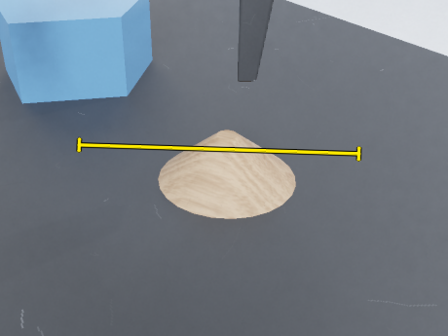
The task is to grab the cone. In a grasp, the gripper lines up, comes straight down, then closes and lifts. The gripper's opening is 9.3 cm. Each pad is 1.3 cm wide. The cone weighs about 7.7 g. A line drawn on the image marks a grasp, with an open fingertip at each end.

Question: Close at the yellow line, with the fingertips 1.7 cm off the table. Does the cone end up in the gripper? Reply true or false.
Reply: false
